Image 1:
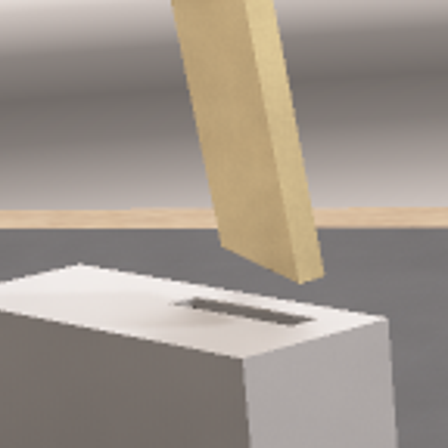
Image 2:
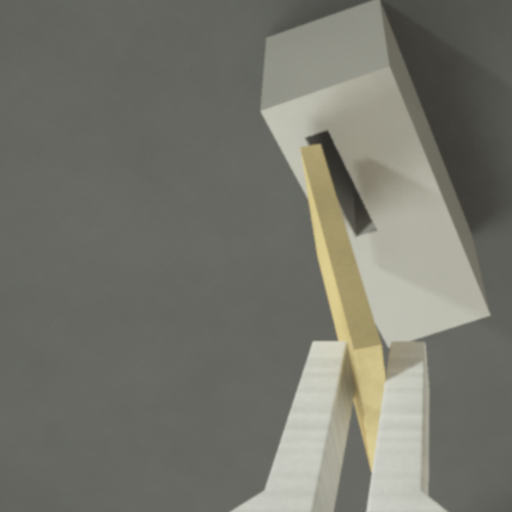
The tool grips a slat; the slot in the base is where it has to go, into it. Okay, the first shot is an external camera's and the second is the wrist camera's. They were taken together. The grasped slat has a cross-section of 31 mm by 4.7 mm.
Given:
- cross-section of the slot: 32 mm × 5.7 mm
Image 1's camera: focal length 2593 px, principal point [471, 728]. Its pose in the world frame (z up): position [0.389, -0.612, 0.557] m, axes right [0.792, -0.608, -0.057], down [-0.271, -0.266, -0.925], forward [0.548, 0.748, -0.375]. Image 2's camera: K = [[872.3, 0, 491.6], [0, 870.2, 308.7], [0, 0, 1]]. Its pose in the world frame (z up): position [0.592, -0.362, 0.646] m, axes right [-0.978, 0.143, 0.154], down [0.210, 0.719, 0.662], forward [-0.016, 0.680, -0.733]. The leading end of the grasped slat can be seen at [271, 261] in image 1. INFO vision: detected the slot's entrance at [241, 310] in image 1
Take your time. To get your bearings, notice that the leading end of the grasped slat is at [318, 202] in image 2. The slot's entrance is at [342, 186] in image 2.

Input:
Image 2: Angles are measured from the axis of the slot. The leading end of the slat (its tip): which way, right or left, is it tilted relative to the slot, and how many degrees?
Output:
Left, 7.5°
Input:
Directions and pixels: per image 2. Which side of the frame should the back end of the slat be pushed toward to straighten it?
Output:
Left
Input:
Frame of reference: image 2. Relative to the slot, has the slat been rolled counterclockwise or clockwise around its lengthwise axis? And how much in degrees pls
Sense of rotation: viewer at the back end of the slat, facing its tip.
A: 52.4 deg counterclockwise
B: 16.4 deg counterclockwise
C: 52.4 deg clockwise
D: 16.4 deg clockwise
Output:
D
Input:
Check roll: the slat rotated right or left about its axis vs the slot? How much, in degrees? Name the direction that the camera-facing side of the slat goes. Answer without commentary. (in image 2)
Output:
right, 16.4 deg
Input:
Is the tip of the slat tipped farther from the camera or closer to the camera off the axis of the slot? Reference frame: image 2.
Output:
farther
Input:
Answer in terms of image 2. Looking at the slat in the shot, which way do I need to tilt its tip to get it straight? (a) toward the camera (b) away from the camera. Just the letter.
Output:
a
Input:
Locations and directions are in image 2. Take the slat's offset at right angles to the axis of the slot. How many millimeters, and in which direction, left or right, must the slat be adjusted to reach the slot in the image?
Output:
5.9 mm, right
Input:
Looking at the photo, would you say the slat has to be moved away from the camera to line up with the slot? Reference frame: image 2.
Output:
Yes
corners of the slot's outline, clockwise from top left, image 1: [168, 303], [194, 296], [317, 318], [291, 325]
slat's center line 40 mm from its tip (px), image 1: [225, 27]
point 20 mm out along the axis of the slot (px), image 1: [230, 193]
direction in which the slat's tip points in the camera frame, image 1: [0.15, 0.87, 0.47]
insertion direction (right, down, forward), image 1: [0.06, 0.93, 0.37]
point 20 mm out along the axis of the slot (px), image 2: [345, 234]
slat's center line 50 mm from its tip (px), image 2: [354, 330]
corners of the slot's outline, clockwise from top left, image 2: [305, 138], [328, 130], [376, 230], [356, 237]
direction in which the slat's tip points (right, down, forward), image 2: [-0.29, -0.60, 0.74]
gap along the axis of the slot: 7.8 mm
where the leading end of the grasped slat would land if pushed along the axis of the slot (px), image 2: [318, 184]
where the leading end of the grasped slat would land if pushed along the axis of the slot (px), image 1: [275, 306]
